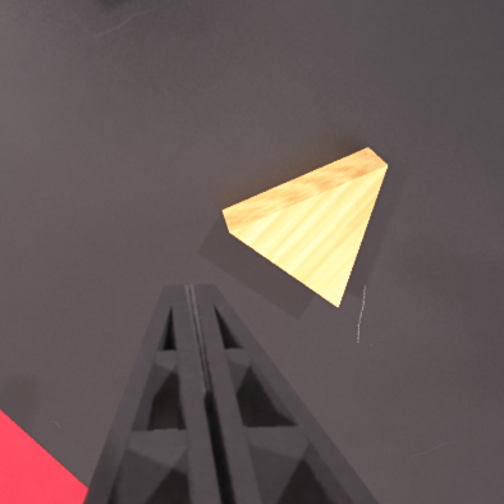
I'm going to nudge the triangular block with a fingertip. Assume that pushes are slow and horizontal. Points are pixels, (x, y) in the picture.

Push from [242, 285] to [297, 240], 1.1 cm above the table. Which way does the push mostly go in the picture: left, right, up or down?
right

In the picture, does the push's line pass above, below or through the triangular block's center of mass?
Through it

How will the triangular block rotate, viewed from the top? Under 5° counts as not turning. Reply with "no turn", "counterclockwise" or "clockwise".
no turn
